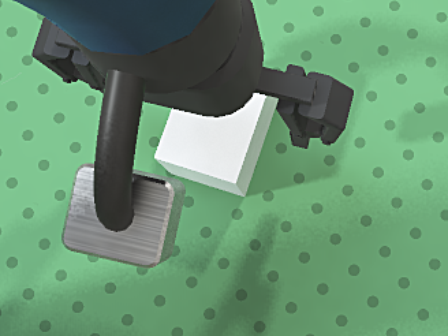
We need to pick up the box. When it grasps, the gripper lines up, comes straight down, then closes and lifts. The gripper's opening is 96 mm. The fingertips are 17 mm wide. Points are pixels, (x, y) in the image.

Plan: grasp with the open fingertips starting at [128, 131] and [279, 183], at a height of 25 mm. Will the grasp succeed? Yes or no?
Yes
